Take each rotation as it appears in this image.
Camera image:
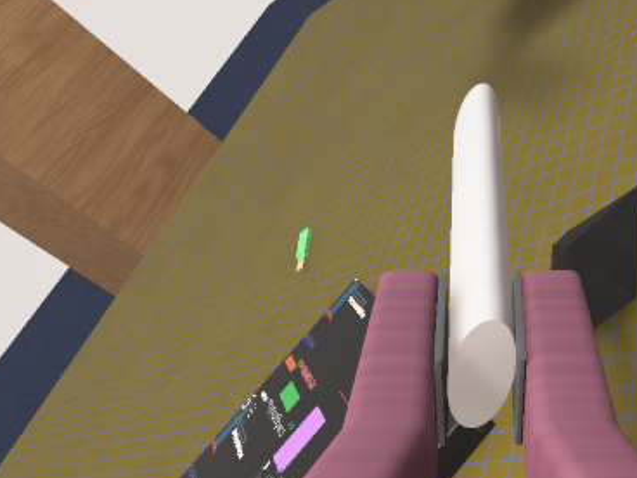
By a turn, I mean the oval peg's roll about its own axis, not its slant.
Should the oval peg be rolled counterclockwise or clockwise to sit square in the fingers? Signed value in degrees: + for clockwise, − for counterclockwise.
-8

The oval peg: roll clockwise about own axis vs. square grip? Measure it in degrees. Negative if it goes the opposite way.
8
